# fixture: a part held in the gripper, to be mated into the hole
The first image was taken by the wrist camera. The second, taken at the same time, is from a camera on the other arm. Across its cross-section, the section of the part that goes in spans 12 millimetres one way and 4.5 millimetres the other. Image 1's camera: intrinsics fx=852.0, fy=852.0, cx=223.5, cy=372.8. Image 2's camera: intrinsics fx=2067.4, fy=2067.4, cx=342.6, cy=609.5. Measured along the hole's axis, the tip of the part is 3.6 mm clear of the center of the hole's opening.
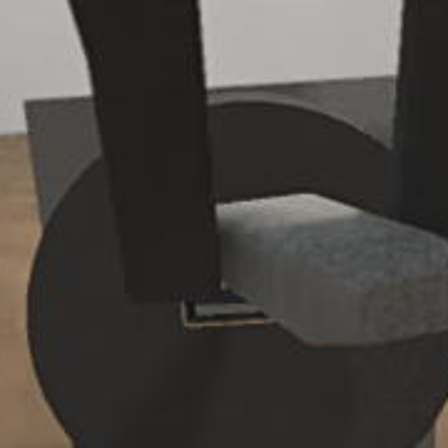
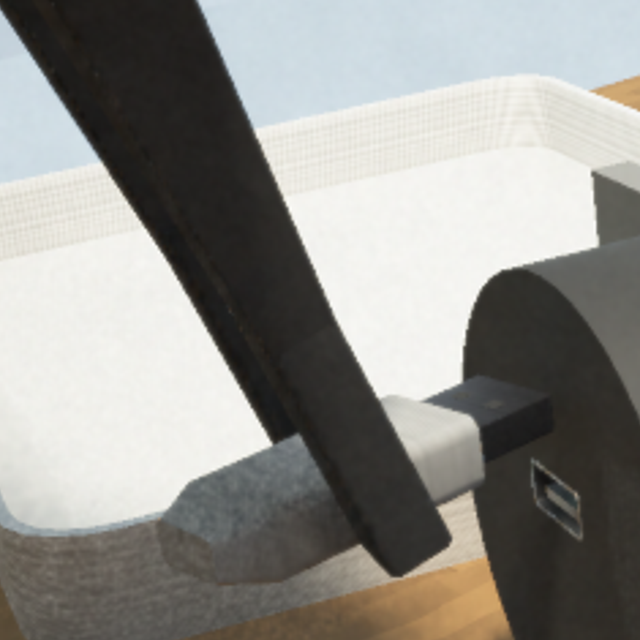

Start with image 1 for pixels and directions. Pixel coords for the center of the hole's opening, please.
(229, 304)
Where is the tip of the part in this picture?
(226, 217)
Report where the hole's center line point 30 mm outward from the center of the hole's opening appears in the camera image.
(228, 384)
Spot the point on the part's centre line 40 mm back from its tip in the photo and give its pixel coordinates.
(376, 290)
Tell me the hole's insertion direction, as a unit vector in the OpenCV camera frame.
[0.01, -0.37, 0.93]
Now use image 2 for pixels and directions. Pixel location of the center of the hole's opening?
(556, 499)
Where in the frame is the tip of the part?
(516, 402)
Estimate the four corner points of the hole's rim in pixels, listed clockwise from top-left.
(532, 461), (576, 496), (581, 537), (536, 501)
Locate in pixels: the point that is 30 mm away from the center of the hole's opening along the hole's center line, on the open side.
(312, 566)
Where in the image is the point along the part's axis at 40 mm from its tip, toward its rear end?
(233, 531)
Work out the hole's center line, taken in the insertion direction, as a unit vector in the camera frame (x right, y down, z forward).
[0.94, -0.26, 0.23]
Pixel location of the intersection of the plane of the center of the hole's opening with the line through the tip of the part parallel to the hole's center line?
(546, 394)
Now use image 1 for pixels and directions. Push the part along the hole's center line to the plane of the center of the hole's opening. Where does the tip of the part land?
(226, 212)
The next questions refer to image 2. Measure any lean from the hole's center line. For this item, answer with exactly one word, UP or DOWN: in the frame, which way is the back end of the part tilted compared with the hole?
DOWN
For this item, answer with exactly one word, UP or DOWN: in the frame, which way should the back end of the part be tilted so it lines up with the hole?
UP
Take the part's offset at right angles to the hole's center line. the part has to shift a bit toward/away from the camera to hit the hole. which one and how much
away, 5.7 mm
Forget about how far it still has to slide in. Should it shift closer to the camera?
No
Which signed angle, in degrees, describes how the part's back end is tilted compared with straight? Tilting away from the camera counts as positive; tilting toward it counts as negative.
-18.6°
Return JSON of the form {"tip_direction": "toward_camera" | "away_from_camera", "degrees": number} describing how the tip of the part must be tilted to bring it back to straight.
{"tip_direction": "toward_camera", "degrees": 18.6}
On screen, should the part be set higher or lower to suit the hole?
lower
